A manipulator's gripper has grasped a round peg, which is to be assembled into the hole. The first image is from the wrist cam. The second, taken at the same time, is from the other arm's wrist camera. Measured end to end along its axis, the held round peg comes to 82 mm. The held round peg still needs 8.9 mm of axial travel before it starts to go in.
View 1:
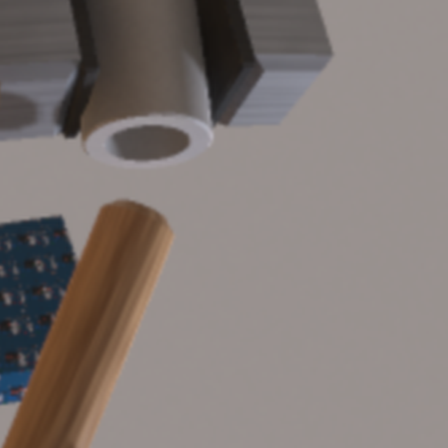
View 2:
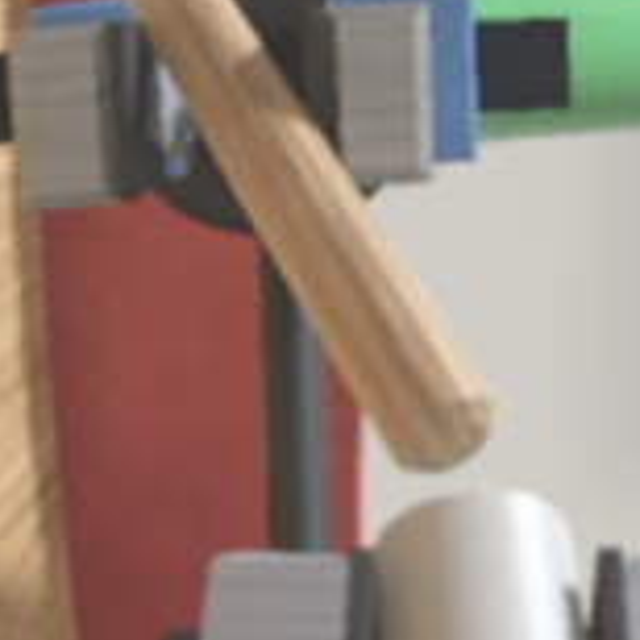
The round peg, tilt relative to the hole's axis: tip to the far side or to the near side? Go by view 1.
near side
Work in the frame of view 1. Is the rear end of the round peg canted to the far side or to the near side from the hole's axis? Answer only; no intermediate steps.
far side
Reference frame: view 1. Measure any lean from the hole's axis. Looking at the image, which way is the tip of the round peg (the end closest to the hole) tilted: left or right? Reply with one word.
right
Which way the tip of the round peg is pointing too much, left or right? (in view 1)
It points too much to the right.
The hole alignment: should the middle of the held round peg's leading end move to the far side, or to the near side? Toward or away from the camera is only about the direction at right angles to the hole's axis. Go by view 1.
near side
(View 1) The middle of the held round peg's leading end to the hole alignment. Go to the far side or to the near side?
near side
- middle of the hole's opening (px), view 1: (147, 143)
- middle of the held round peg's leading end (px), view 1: (141, 211)
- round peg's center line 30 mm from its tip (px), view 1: (62, 406)
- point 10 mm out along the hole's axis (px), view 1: (153, 209)
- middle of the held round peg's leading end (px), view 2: (454, 449)
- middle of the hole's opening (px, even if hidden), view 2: (471, 546)
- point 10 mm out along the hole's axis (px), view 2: (461, 464)
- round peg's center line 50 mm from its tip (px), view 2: (248, 115)
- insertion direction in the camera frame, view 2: [0.10, 0.78, -0.62]
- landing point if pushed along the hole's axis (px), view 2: (463, 524)
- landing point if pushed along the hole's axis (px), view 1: (137, 154)
